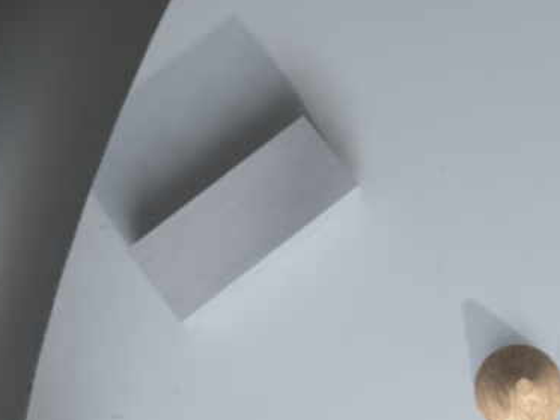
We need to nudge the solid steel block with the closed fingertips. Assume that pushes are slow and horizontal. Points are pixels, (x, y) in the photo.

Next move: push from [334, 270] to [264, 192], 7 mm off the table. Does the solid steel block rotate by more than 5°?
Yes
